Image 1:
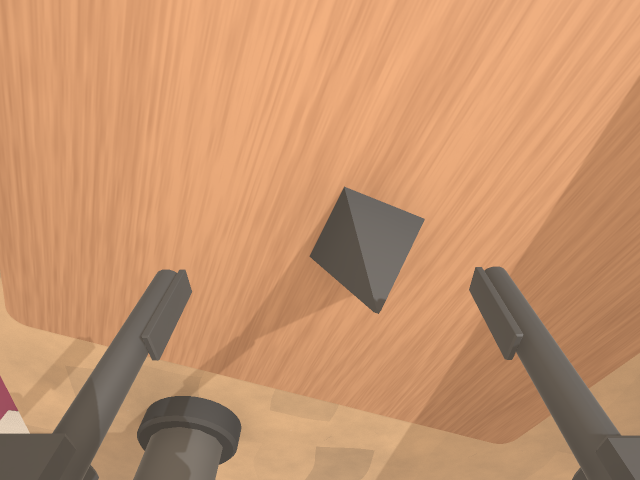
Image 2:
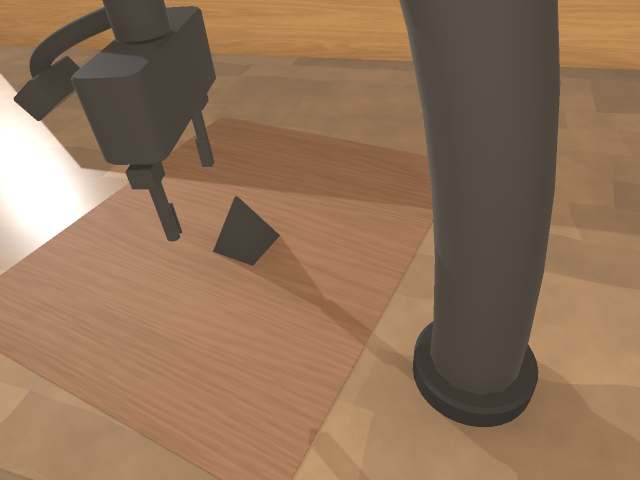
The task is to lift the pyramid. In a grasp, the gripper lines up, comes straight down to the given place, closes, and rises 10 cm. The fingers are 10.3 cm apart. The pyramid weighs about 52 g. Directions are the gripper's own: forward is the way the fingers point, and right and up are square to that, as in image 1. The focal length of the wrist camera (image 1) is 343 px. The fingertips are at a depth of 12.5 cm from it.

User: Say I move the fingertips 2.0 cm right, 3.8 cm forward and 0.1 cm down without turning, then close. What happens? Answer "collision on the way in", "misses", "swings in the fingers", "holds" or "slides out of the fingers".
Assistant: misses

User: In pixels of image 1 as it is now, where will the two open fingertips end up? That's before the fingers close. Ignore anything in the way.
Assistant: (260, 227) and (485, 224)
